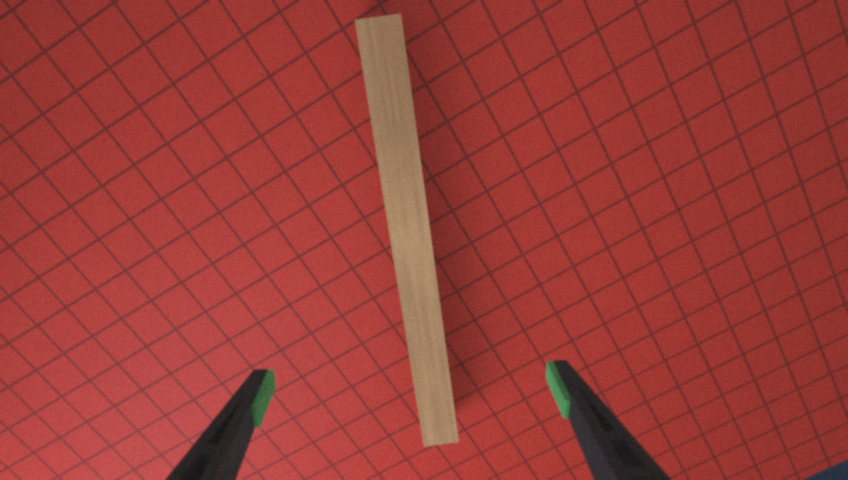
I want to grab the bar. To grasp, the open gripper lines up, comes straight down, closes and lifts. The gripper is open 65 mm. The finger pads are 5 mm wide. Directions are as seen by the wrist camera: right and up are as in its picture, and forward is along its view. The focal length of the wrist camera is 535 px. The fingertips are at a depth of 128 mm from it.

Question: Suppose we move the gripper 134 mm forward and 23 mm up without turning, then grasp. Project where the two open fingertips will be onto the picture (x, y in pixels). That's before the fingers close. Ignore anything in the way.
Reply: [350, 260] and [483, 257]

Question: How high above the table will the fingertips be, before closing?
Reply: 29 mm

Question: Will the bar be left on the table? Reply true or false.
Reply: true
